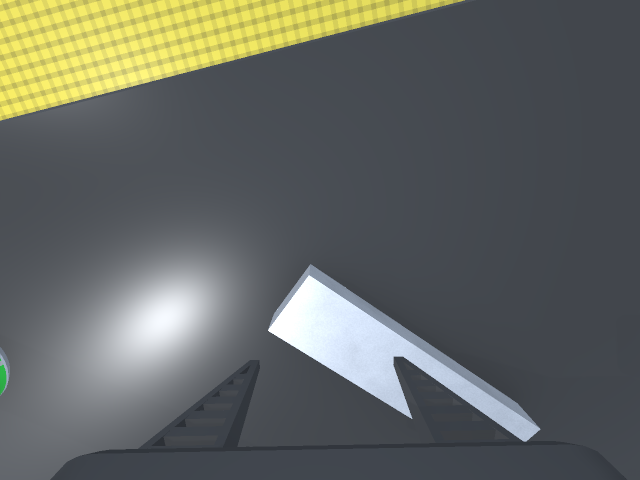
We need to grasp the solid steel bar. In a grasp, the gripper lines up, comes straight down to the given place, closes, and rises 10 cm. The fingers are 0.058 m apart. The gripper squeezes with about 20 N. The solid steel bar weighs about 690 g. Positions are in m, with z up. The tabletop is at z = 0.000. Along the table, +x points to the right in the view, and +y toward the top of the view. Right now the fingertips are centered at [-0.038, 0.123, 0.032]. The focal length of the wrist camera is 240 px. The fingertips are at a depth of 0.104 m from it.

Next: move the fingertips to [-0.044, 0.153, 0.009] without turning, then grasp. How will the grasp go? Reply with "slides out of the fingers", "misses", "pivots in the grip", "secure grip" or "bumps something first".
slides out of the fingers

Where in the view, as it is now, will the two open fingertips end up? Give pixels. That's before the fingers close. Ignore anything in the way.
[257, 278] and [373, 274]
